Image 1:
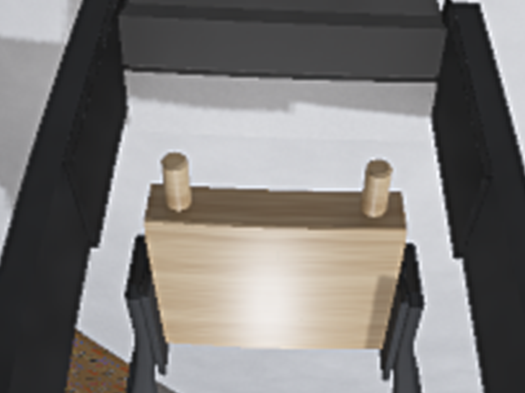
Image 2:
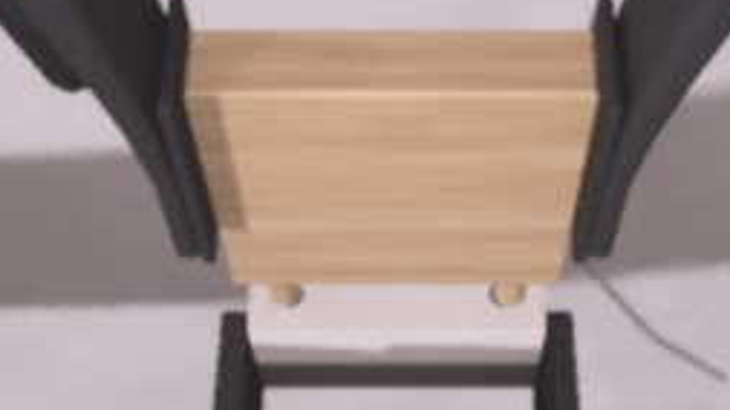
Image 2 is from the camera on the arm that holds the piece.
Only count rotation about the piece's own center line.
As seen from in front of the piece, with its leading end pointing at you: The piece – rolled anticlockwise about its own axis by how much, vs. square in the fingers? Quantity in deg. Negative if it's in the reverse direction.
0
